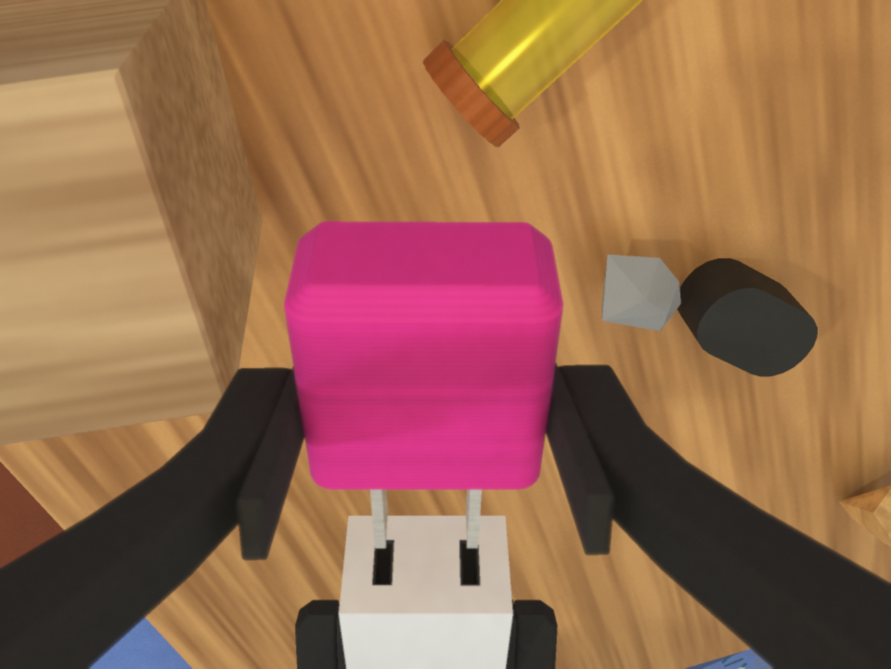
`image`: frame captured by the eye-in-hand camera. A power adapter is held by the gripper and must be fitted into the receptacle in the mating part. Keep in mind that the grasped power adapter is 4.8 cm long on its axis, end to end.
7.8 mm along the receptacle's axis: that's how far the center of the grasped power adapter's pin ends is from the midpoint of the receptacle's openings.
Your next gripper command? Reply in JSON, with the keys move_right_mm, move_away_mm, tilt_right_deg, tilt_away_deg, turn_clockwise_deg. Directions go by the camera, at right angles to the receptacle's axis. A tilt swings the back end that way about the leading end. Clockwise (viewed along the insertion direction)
{"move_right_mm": 0.0, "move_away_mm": -0.1, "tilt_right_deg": 0, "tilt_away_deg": 0, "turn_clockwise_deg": 0}
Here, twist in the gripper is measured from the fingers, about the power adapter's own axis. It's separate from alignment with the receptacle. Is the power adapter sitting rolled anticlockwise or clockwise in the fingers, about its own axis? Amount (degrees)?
1° clockwise
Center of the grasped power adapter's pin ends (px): [426, 530]
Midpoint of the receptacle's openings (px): [426, 562]
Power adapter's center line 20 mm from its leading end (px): [425, 436]
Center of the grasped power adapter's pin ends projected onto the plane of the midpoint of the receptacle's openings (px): [426, 561]
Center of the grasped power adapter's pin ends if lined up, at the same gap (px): [426, 530]
